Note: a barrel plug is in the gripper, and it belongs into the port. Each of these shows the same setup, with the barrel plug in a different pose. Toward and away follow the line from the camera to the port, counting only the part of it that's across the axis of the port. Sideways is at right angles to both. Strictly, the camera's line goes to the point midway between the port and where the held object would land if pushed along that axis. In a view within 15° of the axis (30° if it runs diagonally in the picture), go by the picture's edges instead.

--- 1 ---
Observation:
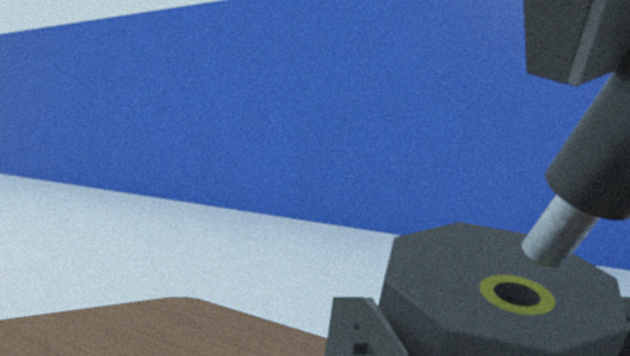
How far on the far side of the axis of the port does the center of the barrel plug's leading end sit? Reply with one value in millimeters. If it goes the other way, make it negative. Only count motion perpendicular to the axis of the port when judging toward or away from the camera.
2.9
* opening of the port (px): (516, 294)
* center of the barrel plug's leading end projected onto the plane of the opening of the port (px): (530, 286)
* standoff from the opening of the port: 4.5 mm

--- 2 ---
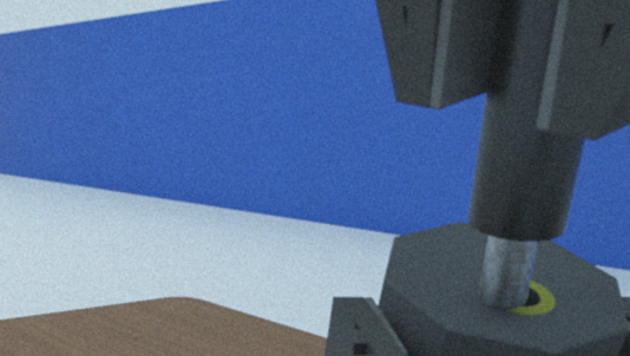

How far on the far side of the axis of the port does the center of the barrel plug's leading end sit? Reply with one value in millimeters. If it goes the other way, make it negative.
-3.6
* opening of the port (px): (516, 294)
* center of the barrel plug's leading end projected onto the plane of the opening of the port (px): (500, 304)
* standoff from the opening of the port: 0.4 mm

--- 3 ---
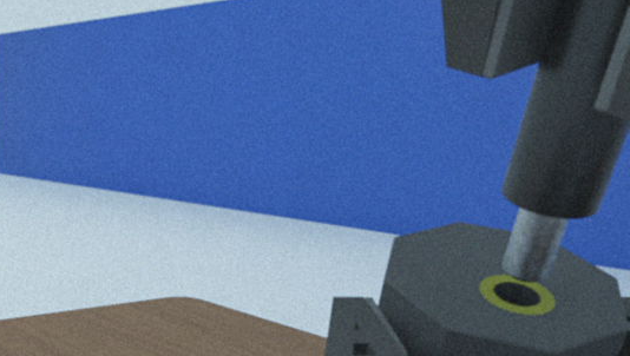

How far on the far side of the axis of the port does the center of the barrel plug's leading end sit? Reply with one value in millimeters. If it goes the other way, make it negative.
0.0
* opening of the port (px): (516, 294)
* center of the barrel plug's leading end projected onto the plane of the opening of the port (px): (516, 294)
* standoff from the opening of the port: 3.1 mm

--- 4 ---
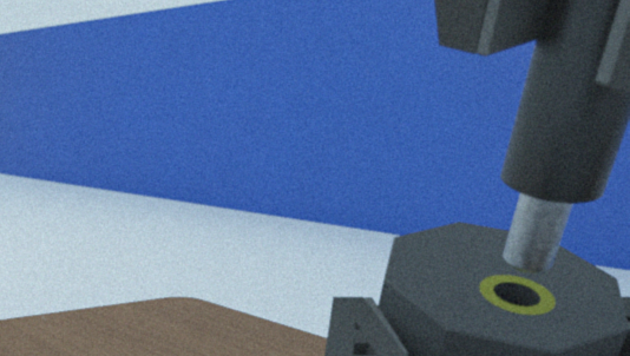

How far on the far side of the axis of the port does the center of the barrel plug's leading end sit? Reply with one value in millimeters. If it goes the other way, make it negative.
-3.8
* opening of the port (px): (516, 294)
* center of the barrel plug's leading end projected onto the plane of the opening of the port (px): (511, 308)
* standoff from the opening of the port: 6.6 mm

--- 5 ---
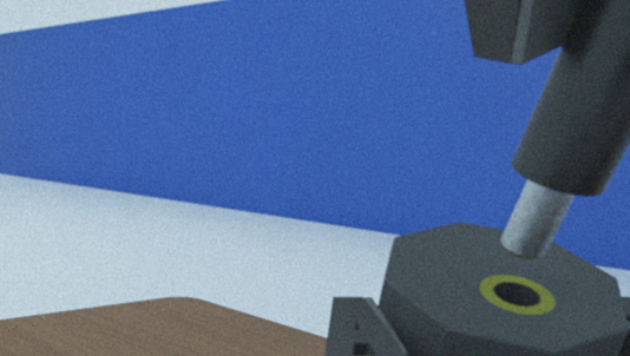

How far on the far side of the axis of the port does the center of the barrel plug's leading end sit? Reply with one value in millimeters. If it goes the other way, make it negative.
1.6
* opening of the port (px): (516, 294)
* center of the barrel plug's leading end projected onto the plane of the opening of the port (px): (509, 285)
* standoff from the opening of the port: 5.3 mm

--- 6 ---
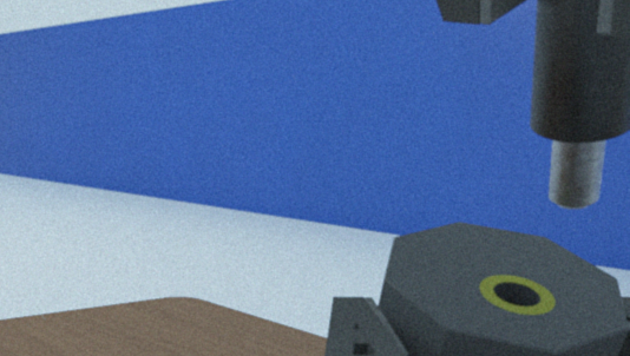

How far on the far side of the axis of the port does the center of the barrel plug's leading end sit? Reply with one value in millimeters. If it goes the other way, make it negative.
6.2
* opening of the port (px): (516, 294)
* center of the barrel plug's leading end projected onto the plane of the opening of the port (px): (545, 278)
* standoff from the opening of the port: 11.6 mm
